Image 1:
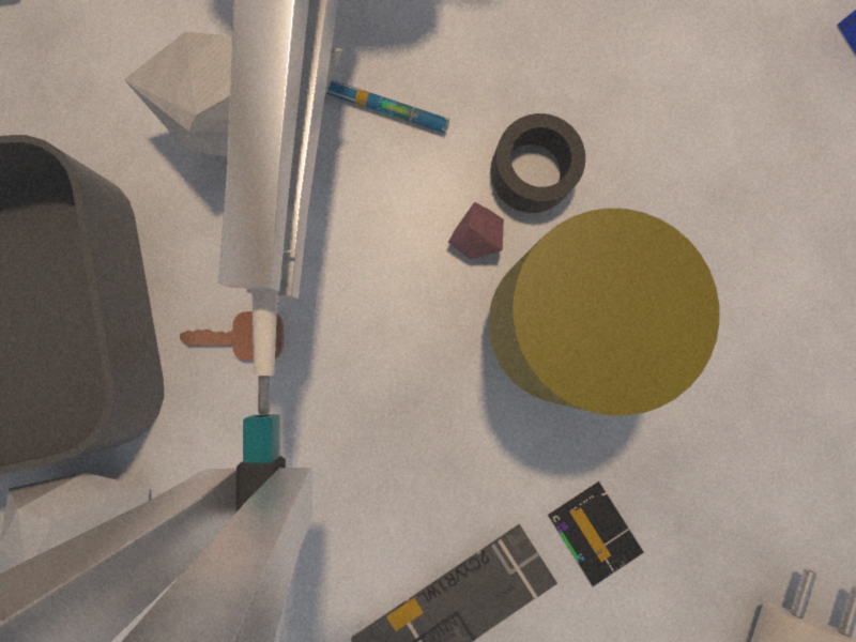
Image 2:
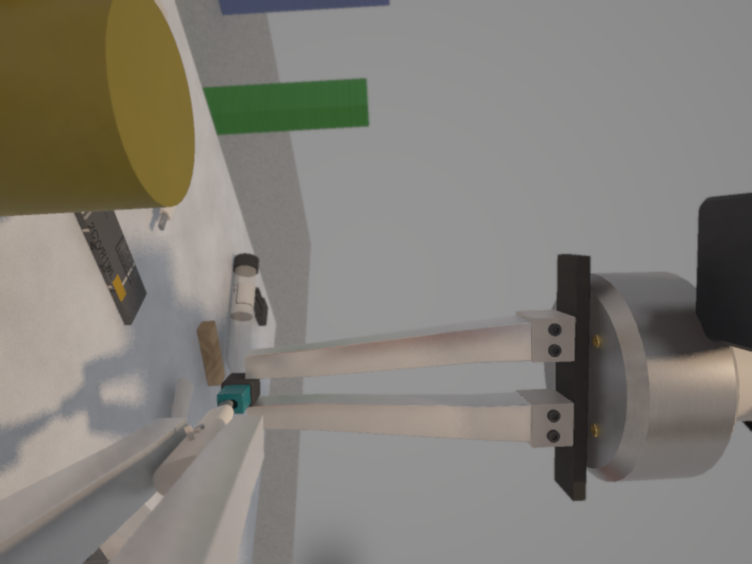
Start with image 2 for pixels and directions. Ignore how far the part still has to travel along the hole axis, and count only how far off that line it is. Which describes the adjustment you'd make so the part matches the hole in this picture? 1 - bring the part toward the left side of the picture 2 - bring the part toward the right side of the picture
2
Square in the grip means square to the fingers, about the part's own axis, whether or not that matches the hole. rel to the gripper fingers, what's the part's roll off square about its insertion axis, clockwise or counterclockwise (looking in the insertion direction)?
counterclockwise
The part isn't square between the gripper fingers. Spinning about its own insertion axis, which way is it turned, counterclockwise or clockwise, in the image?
counterclockwise
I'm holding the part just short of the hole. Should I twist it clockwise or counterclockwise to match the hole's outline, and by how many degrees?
Clockwise, 17 degrees.
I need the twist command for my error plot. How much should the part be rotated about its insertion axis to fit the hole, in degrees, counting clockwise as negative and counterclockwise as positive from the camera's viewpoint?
-17°
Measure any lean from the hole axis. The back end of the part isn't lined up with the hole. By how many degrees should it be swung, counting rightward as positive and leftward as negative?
-4°
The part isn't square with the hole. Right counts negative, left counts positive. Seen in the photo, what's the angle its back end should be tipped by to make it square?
4°
